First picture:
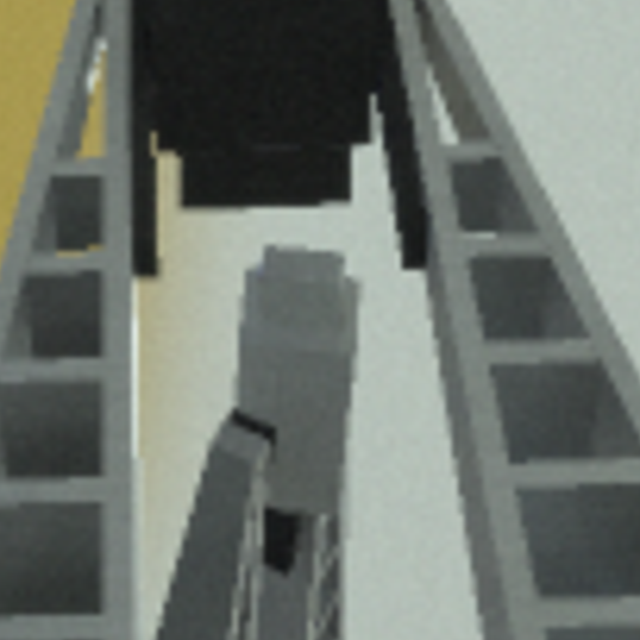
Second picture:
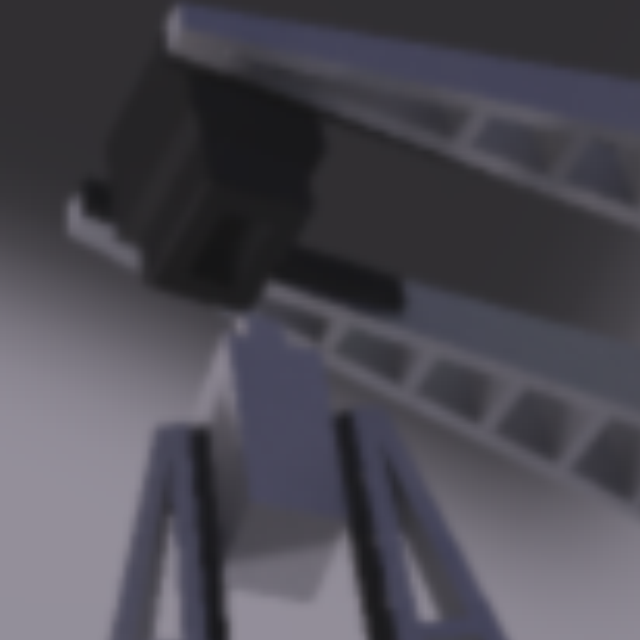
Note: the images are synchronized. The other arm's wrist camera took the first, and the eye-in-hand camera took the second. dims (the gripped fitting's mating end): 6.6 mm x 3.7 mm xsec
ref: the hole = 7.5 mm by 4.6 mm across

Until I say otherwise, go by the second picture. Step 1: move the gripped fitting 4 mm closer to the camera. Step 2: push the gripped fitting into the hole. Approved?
Not yet. Swing the gripped fitting's tail end 4° farther from the camera, pivoting on its tip. Turn it 8° clockwise, as seen from its tail end. Then make that move, and push it straight in.

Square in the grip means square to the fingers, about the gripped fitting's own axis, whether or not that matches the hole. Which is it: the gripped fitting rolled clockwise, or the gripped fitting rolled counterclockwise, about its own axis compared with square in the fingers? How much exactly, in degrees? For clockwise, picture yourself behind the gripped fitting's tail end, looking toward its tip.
clockwise, 21°
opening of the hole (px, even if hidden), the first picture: (262, 166)
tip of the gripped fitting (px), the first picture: (303, 265)
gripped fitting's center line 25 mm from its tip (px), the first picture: (288, 470)
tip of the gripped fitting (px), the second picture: (250, 346)
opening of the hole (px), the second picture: (228, 250)
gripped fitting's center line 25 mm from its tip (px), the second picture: (281, 550)
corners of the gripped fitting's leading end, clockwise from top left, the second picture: (241, 311), (283, 320), (258, 380), (217, 372)
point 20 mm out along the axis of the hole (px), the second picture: (255, 411)
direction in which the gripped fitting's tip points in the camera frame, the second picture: [-0.03, -0.58, 0.81]
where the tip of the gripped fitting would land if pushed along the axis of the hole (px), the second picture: (239, 283)
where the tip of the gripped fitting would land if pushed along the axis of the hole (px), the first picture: (302, 186)

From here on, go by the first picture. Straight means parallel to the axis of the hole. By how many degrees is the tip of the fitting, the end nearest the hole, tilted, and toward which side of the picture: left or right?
3° to the right

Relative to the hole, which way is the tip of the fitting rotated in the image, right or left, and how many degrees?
Right, 3 degrees
